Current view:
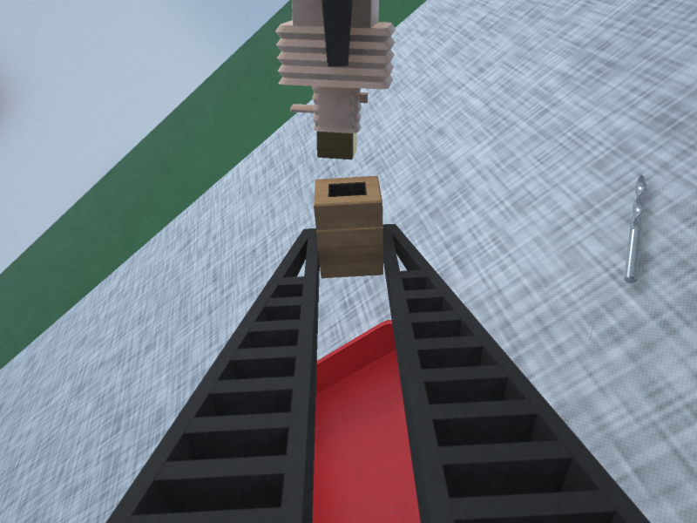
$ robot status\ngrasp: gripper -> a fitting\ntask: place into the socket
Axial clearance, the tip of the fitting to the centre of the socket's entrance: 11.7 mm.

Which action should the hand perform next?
Swing the fitting's rear end 4° left and 4° towards the camera, pivoting on its tip. Roll it 11° counterclockwise, as seen from its rear end. Shift the fitting 2 mm right and 4 mm away from the camera. Then guide it straight in.

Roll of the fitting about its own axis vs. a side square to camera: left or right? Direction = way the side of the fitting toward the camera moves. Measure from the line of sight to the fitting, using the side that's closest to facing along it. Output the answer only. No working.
Left

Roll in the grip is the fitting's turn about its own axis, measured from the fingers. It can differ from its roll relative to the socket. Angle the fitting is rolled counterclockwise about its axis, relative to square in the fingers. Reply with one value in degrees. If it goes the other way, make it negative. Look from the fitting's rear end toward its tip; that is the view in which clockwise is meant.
-14
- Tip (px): (337, 154)
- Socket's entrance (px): (347, 189)
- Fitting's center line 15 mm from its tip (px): (337, 91)
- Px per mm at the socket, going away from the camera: 1.7
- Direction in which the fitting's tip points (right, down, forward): [-0.01, 0.86, 0.52]
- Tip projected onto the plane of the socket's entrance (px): (340, 196)
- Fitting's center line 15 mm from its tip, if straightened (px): (333, 93)
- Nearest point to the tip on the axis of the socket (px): (344, 147)
